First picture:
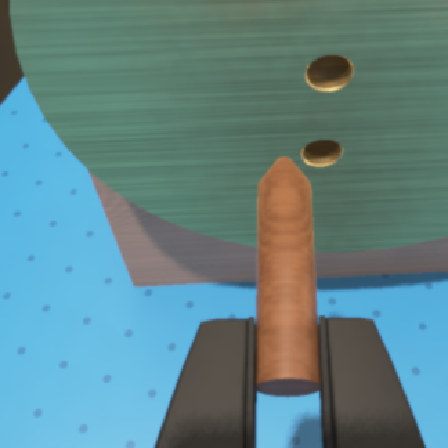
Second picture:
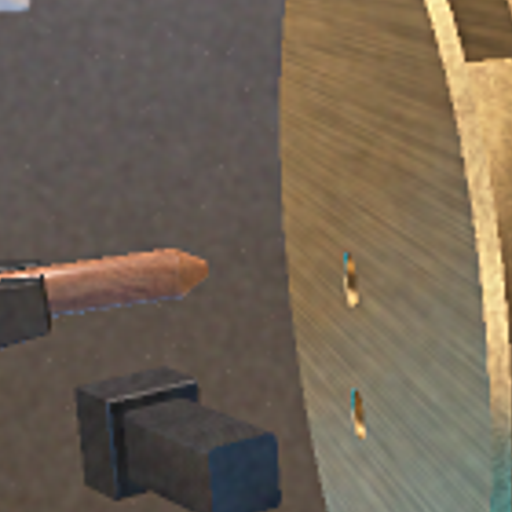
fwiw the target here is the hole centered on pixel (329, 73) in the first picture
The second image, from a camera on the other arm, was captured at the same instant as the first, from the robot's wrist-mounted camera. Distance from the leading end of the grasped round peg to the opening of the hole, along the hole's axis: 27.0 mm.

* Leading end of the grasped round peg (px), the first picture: (283, 161)
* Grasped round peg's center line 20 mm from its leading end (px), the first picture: (285, 254)
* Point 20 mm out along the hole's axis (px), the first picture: (340, 140)
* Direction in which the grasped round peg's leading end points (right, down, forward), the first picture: [0.00, -0.80, 0.60]
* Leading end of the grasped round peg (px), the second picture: (207, 268)
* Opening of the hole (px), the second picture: (350, 279)
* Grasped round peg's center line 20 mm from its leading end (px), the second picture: (109, 282)
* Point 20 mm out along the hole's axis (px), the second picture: (252, 290)
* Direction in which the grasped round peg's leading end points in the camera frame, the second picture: [0.98, -0.16, 0.14]
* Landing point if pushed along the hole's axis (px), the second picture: (335, 254)
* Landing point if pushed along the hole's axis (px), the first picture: (276, 66)
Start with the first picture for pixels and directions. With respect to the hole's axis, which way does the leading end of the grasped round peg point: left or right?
Right
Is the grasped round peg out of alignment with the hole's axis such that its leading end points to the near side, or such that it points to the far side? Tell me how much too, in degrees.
Near side, 3°
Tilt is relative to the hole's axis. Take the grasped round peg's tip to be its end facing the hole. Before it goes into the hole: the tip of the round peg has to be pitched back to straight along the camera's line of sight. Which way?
Away from the lens
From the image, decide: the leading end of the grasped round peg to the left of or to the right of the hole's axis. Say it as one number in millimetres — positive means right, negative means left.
-11.7
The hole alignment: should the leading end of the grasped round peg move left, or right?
Right
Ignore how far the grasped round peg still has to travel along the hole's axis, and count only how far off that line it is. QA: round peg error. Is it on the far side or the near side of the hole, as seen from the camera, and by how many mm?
Near side, 4.3 mm
